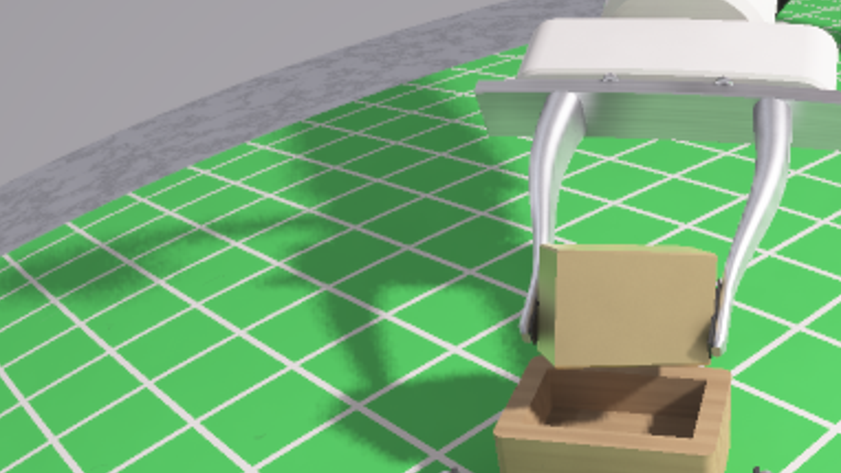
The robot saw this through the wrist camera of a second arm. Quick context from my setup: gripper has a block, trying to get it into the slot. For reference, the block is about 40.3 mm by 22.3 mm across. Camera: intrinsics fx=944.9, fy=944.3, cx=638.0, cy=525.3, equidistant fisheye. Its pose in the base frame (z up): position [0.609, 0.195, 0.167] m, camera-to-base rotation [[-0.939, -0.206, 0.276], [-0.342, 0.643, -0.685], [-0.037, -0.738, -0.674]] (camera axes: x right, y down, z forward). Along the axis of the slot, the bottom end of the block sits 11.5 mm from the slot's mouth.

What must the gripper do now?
Tilt the block's rear end 5° left and 21° to the near side, pivoting on its leading end. Twist it 28° clockwise, as seen from its rear end. Shift the block 2.2 mm left and 2.4 mm to the near side. Then push it straight in.
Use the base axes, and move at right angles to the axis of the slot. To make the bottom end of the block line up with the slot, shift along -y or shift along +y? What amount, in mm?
3.1 mm +y
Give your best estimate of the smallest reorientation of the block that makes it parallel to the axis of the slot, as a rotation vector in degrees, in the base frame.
[-22, -3, 0]
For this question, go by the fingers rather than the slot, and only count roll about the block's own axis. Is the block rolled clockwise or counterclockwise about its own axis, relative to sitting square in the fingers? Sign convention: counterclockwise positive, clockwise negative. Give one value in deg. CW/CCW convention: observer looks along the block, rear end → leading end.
+28
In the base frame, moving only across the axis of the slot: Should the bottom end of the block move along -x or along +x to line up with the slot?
+x
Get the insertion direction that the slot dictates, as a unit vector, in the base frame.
[0.00, 0.00, -1.00]
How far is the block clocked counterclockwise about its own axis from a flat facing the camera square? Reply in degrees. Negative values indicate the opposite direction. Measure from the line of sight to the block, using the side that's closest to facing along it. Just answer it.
+16
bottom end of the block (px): (622, 358)
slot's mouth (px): (616, 401)
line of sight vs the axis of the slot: 55°
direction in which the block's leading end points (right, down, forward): [-0.04, 0.93, 0.36]
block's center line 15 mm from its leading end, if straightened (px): (619, 308)
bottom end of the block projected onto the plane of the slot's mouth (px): (624, 395)
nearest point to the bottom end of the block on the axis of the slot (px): (613, 364)
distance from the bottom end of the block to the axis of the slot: 3.3 mm
